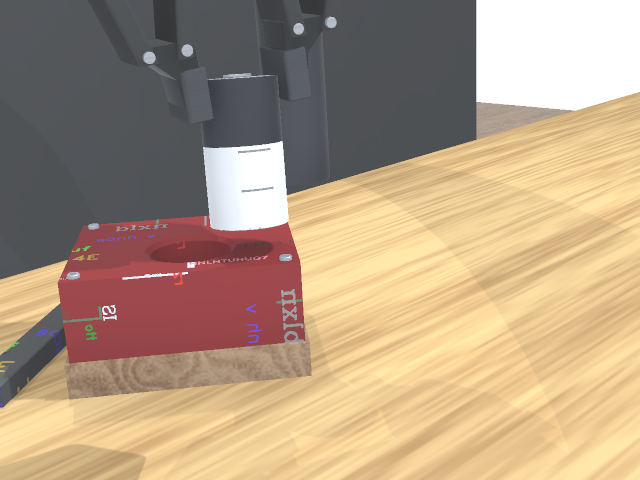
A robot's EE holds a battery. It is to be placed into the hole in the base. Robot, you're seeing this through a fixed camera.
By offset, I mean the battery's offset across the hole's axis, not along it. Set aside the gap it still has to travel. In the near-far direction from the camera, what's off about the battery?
It's too near the camera.
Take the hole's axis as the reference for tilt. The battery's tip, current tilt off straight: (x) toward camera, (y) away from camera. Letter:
x
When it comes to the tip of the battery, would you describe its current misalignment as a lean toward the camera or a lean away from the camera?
Toward
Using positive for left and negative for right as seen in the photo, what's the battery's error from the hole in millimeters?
-26.0 mm
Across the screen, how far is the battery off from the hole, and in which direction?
26.0 mm to the right
